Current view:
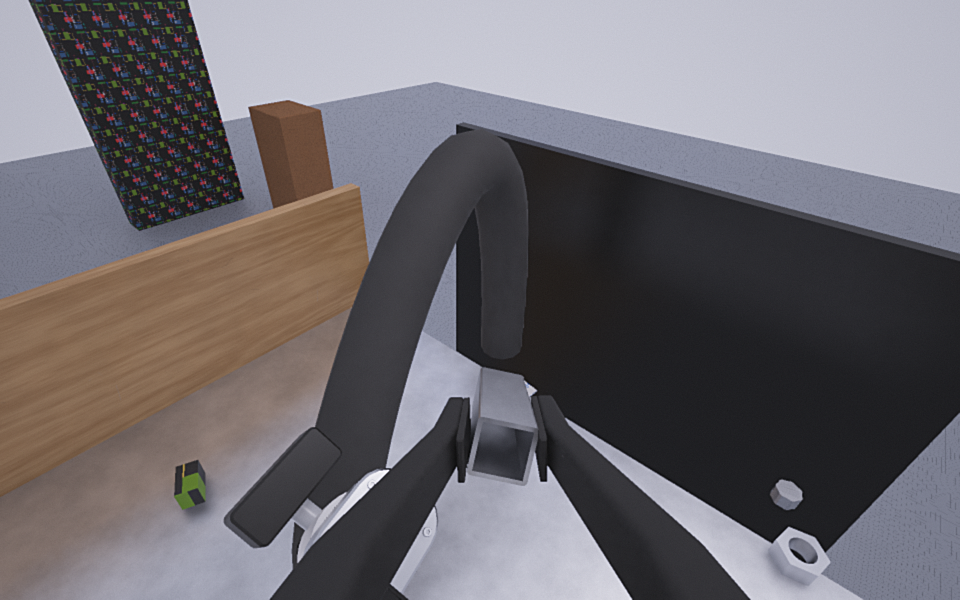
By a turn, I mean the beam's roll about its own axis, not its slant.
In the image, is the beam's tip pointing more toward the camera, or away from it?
away
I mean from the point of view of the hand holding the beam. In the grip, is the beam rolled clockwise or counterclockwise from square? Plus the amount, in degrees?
clockwise, 14°
